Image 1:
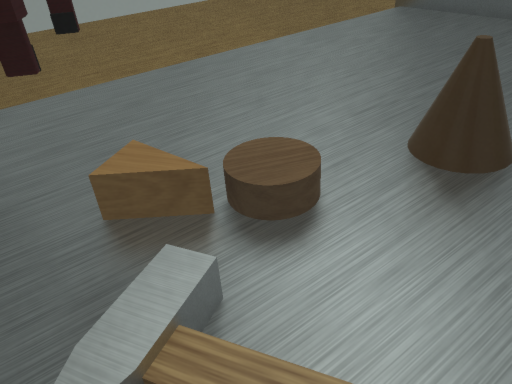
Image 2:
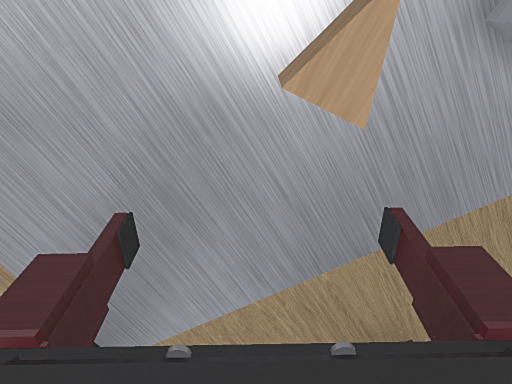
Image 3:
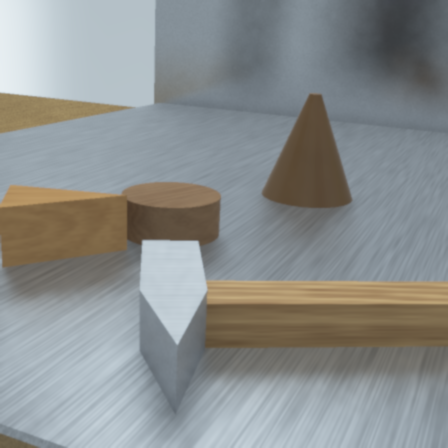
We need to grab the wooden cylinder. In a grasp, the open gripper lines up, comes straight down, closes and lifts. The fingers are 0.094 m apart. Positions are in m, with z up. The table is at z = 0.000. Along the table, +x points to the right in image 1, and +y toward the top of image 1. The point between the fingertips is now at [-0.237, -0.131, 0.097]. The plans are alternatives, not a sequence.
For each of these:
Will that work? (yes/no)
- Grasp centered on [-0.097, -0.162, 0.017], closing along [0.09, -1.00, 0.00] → yes
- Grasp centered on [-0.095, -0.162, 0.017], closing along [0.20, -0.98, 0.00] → yes
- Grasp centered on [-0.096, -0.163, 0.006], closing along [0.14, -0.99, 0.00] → yes
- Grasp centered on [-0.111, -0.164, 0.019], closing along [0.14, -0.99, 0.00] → yes
